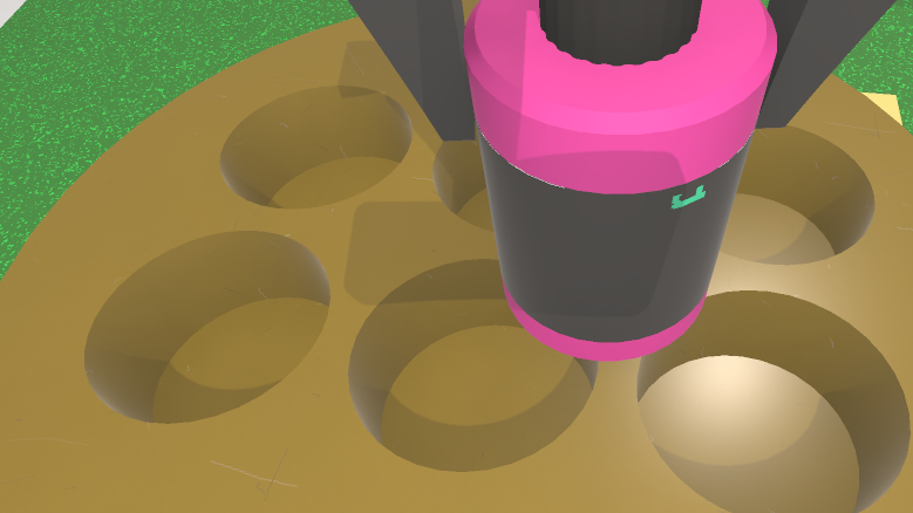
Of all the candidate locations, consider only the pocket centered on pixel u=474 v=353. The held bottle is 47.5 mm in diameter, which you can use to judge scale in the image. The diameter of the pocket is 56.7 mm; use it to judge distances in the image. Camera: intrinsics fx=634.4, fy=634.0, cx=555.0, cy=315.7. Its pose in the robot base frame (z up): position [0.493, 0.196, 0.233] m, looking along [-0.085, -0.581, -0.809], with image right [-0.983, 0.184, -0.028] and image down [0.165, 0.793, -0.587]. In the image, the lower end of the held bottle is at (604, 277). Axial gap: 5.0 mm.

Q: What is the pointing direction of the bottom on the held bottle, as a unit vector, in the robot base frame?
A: [-0.01, -0.04, -1.00]
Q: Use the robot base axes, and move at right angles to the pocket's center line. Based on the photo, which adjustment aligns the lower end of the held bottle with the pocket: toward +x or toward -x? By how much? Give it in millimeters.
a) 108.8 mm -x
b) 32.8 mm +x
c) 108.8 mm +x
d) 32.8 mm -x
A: b
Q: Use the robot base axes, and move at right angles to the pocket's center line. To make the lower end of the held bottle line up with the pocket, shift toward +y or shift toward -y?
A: +y
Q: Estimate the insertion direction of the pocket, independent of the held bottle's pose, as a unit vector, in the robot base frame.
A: [0.00, 0.00, -1.00]
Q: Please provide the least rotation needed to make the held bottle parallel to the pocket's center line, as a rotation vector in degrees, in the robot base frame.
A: [3, -1, 0]
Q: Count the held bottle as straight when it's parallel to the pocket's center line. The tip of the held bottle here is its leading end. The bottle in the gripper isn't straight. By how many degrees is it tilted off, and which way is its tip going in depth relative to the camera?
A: 3°, tip away from the camera
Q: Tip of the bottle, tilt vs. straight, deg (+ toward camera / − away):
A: -3°
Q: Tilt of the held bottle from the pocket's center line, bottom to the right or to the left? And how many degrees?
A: 0°
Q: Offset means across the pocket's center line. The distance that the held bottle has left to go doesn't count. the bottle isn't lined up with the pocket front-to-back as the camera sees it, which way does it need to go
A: forward, toward the camera
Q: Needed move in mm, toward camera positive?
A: 14.9 mm
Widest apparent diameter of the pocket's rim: 253 px
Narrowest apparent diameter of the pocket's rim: 209 px
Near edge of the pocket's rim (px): (474, 471)
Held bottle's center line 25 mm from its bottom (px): (608, 203)
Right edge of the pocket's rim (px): (598, 342)
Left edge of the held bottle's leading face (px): (512, 285)
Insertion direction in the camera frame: [0.03, 0.59, 0.81]
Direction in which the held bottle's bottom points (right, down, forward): [0.03, 0.55, 0.83]
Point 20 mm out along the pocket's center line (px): (461, 299)
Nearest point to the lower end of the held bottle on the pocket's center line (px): (471, 340)
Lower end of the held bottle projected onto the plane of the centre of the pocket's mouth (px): (603, 290)
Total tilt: 3°
